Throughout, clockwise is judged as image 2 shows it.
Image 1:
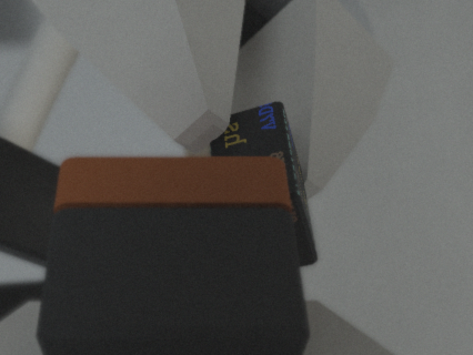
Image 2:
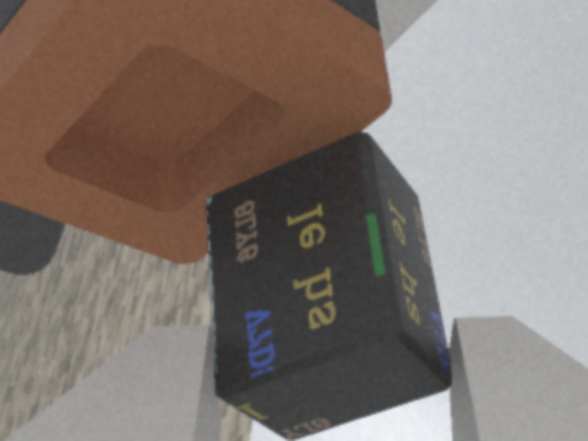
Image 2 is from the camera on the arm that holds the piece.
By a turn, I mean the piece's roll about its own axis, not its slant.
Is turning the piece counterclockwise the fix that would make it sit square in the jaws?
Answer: no
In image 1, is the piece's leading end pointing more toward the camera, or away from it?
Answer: toward
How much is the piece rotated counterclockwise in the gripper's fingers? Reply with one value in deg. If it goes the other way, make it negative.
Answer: 27
